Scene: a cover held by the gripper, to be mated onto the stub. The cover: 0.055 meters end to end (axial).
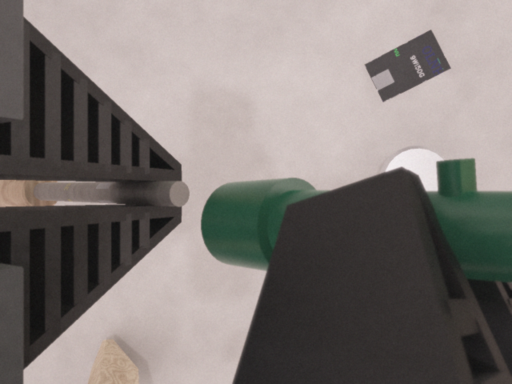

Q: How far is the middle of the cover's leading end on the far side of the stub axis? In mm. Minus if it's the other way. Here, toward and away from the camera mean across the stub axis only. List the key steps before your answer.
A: Leading end at (235, 223), stub at (179, 193)
Gap along the axis ≈ 21.7 mm
Pushed straight on, it lands at (155, 217)
Its miss has a component of 23.3 px nearer to the camera
Scale that way ≈ 3.95 px/mm
Offset = 23.3 / 3.95 = 5.9 mm
=> -5.9
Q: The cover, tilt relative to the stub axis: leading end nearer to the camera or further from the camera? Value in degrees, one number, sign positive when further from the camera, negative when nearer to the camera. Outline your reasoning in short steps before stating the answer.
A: If it were straight, the cover would be seen about 47° from end-on
It's seen about 36° from end-on
Its back end leans 47 - 36 = 11° nearer to the camera, so its leading end points further from the camera
=> 11
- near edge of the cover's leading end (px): (199, 222)
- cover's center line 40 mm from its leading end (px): (479, 234)
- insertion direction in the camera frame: [-0.77, -0.01, 0.64]
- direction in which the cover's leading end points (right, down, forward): [-0.64, 0.02, 0.77]
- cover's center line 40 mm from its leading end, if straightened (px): (503, 243)
